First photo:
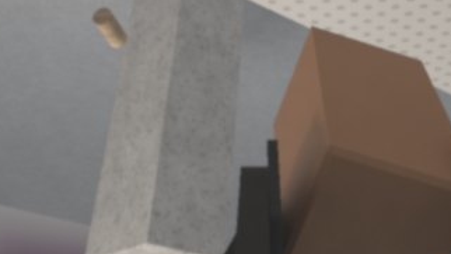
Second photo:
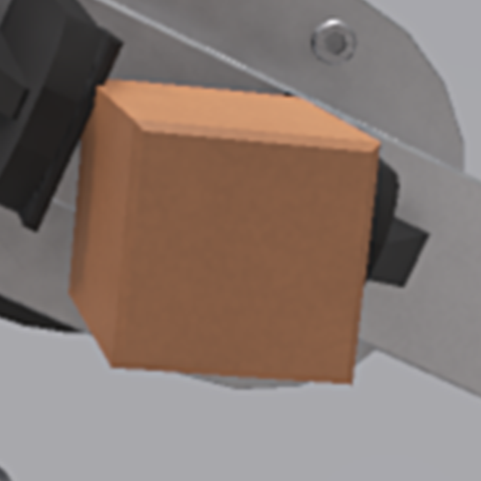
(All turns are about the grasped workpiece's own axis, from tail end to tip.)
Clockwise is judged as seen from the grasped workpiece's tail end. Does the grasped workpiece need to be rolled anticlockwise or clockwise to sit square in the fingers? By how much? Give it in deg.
19.8 degrees anticlockwise
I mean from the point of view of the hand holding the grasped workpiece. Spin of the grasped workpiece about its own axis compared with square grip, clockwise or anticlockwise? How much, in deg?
19.8 degrees clockwise
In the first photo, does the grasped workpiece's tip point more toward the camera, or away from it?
Away
